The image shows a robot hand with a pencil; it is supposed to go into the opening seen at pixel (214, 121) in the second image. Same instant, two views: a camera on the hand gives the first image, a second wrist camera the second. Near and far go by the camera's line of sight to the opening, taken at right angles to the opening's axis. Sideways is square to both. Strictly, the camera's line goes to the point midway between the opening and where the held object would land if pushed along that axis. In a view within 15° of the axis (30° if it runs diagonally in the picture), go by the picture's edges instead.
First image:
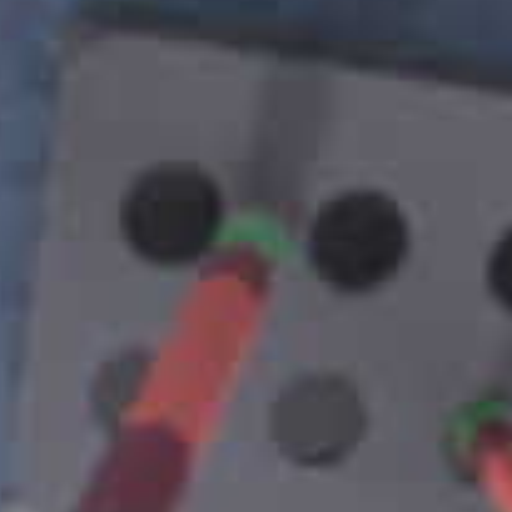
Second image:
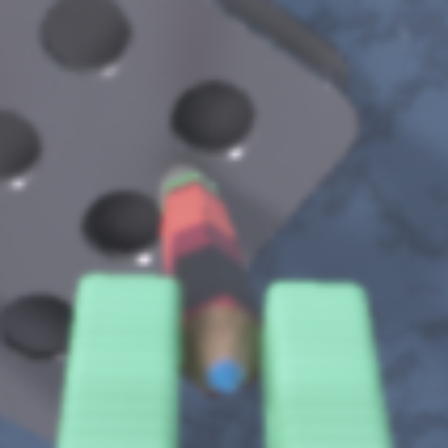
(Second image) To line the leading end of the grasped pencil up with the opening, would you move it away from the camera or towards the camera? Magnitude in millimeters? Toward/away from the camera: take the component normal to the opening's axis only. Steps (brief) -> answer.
The second image: leading end at [187, 191], opening at [214, 121]
The first image: leading end at [273, 206], opening at [174, 214]
Let g be the gap along the axis, d the offset away from the second image's camera, and s the offset to the right in the second image
s ≈ -4.8 mm
In the second image it looks 12.9 mm out along the axis: 0.44 g + 0.9 d + 0.02 s = 12.9
In the first image it looks 13.3 mm across the axis (right is positive): 1.0 d - 0.06 s = 13.3
Solving: g = 2.9 mm, d = 13.0 mm
=> 13.0 mm towards
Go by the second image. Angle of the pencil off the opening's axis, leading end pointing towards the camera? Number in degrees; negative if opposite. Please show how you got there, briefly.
If it were straight, the pencil would be seen about 29° from end-on
It's seen about 7° from end-on
Its back end leans 29 - 7 = 22° towards the camera, so its leading end points away from the camera
=> -22
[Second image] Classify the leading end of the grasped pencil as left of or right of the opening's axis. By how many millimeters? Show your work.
Leading end at [187, 191], opening at [214, 121]
Gap along the axis ≈ 2.8 mm
Pushed straight in, it lands at [187, 184]
Its miss has a component of 26.2 px left
Scale that way ≈ 5.45 px/mm
Offset = 26.2 / 5.45 = 4.8 mm
=> 4.8 mm left
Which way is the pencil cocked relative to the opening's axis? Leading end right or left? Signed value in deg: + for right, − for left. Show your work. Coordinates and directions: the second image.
Leading end at [187, 191]
50 mm back along its center line: [196, 231]
If it were straight, that would be at [185, 344]
The difference has a component of 11.1 px right
At about 6.54 px/mm, that's 11.1 / 6.54 = 1.7 mm
Its back end leans asin(1.7 / 50) = 2° that way, so its leading end points left
=> -2
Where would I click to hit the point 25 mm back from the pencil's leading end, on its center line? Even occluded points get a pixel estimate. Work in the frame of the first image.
[237, 280]
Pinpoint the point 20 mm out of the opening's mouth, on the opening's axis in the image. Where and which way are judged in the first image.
[192, 254]
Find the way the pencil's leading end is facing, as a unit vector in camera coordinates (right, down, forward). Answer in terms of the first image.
[0.24, -0.55, 0.80]
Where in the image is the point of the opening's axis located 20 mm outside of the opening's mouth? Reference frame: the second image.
[215, 172]
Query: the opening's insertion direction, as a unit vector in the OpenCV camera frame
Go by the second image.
[-0.11, -0.45, 0.89]
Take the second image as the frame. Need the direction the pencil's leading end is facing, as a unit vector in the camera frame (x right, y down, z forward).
[-0.15, -0.09, 0.98]
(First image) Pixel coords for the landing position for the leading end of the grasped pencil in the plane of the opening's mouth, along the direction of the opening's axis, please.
[269, 201]
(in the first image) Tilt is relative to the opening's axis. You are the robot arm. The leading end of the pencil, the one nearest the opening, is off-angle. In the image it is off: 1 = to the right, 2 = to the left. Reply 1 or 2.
1
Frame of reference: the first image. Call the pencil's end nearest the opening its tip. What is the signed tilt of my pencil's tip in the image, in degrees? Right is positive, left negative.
21°
